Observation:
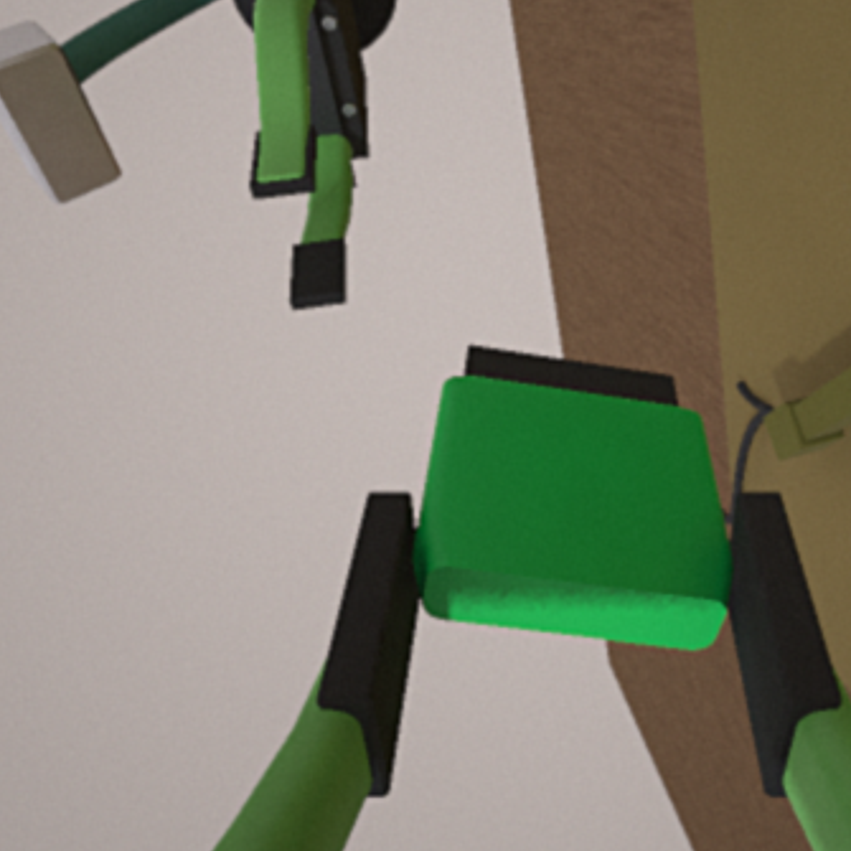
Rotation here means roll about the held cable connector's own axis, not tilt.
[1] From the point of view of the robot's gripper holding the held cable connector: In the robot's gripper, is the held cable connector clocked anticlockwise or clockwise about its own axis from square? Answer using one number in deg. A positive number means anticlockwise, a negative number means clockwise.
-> -11

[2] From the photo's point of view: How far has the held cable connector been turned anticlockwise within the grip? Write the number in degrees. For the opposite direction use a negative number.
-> -11

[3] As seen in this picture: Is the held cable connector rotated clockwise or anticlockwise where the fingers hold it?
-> clockwise

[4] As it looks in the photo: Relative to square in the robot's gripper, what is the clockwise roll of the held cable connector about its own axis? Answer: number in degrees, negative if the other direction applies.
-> +11
